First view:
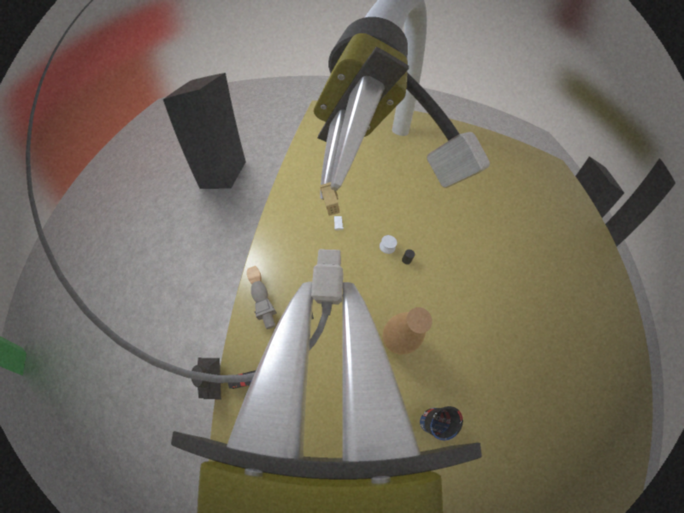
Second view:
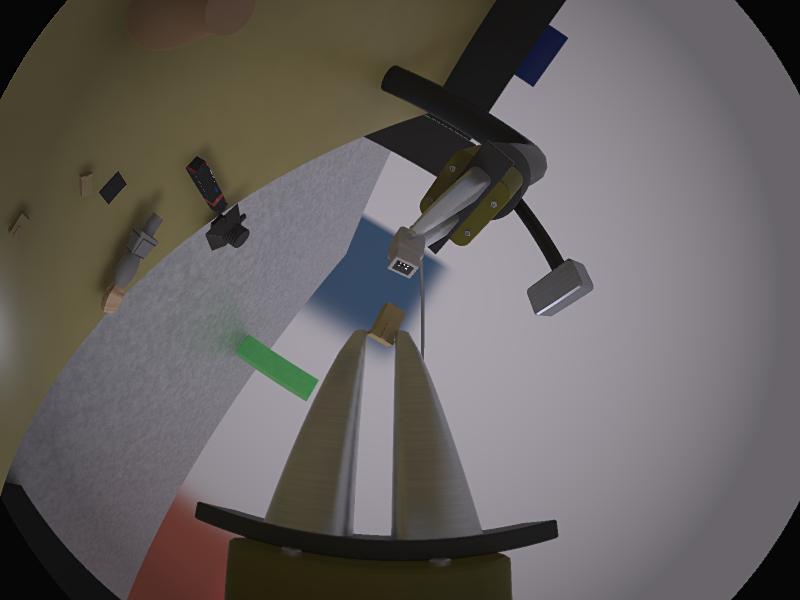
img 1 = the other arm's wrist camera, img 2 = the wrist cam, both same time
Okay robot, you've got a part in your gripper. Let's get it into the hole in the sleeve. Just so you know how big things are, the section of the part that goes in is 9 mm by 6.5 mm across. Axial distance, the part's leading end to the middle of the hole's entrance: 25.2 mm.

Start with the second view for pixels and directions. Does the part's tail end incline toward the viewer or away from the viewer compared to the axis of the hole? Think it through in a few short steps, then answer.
Tip at [394, 308]
10 mm back along its center line: [385, 328]
If it were straight, that would be at [390, 327]
The difference has a component of 3.1 px away from the viewer
At about 1.27 px/mm, that's 3.1 / 1.27 = 2.4 mm
Its tail end leans asin(2.4 / 10) = 14° that way, so its tip points toward the viewer
Final answer: Away
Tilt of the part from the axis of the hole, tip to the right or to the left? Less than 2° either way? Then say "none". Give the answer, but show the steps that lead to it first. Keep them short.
Tip at [394, 308]
10 mm back along its center line: [385, 328]
If it were straight, that would be at [390, 327]
The difference has a component of 5.7 px to the left
At about 2.39 px/mm, that's 5.7 / 2.39 = 2.4 mm
Its tail end leans asin(2.4 / 10) = 14° that way, so its tip points to the right
Final answer: Right
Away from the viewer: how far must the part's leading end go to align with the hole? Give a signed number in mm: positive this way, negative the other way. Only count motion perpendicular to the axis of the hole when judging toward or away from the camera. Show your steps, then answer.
The second view: tip at [394, 308], hole at [402, 268]
The first view: tip at [333, 209], hole at [330, 254]
Let g be the gap along the axis, d the offset away from the second view's camera, and s the offset to the right in the second view
s ≈ 0.0 mm
In the second view it looks 17.9 mm out along the axis: 0.71 g + 0.71 d = 17.9
In the first view it looks -0.1 mm across the axis (right is positive): -0.97 d + 0.24 s = -0.1
Solving: g = 25.1 mm, d = 0.1 mm
Final answer: -0.1
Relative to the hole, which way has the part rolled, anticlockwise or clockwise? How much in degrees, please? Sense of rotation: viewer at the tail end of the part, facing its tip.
Clockwise, 4°
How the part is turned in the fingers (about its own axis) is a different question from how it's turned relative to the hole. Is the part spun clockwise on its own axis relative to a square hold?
Yes
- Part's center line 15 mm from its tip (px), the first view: [327, 190]
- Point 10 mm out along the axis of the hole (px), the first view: [331, 235]
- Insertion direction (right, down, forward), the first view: [-0.05, 0.94, -0.34]
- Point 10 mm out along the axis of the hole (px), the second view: [399, 282]
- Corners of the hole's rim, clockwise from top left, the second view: [397, 259], [414, 267], [407, 275], [391, 268]
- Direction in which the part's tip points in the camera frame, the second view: [0.40, -0.82, 0.40]
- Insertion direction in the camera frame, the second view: [0.14, -0.77, 0.63]
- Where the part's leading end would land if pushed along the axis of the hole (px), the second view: [402, 268]
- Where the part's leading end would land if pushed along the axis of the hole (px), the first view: [330, 254]
